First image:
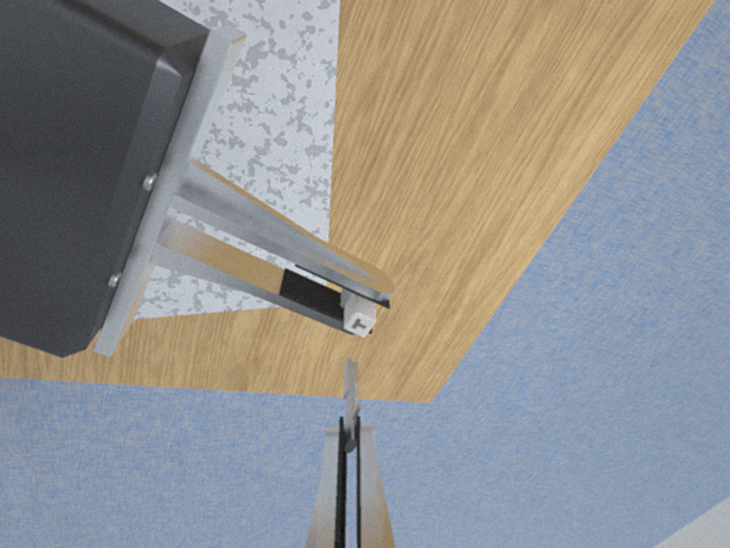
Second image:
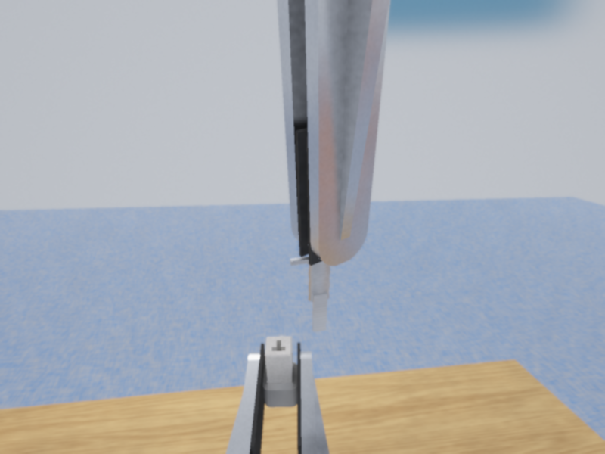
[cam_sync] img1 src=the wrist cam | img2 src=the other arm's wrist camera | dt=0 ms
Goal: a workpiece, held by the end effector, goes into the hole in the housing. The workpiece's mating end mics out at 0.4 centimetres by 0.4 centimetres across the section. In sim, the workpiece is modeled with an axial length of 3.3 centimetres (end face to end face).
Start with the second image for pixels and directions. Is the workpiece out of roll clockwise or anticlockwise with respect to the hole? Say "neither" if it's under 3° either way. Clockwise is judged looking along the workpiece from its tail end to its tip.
anticlockwise

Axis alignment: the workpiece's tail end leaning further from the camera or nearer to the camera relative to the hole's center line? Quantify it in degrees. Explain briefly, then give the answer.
Tip at (318, 326)
20 mm back along its center line: (319, 275)
If it were straight, that would be at (318, 275)
The difference has a component of 0.2 px further from the camera
At about 2.23 px/mm, that's 0.2 / 2.23 = 0.1 mm
Its tail end leans asin(0.1 / 20) = 0° that way
=> 0°

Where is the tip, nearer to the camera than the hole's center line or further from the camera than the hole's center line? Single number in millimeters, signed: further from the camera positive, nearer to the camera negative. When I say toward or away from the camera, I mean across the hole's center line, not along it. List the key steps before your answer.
The second image: tip at (318, 326), hole at (278, 345)
The first image: tip at (351, 362), hole at (359, 325)
Let g be the gap along the axis, d the offset away from the second image's camera, and s the offset to the right in the second image
s ≈ 12.3 mm
In the second image it looks 4.5 mm out along the axis: 0.67 g + 0.74 d - 0.05 s = 4.5
In the first image it looks -2.8 mm across the axis (right is positive): 0.88 d - 0.48 s = -2.8
Solving: g = 3.7 mm, d = 3.5 mm
=> 3.5

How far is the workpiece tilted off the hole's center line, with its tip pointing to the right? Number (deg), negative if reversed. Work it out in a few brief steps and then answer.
Tip at (318, 326)
20 mm back along its center line: (319, 275)
If it were straight, that would be at (318, 275)
The difference has a component of 0.9 px to the right
At about 3.54 px/mm, that's 0.9 / 3.54 = 0.3 mm
Its tail end leans asin(0.3 / 20) = 1° that way, so its tip points to the left
=> -1

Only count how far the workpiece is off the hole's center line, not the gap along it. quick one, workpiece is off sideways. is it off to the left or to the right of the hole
to the right

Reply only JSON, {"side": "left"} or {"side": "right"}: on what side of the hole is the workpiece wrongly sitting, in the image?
{"side": "right"}

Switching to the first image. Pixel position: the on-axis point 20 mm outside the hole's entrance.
(360, 367)

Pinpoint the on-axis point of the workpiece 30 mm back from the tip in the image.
(350, 436)

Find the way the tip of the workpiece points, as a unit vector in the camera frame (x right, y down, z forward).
[-0.01, -0.52, 0.85]

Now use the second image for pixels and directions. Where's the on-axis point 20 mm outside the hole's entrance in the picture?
(275, 295)

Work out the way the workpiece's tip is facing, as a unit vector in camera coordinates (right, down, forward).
[0.00, 0.85, 0.52]

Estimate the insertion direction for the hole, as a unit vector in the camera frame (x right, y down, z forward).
[0.02, 0.85, 0.52]

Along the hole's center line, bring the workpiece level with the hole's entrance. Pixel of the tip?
(318, 335)

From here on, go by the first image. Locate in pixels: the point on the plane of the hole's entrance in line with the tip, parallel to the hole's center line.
(351, 355)
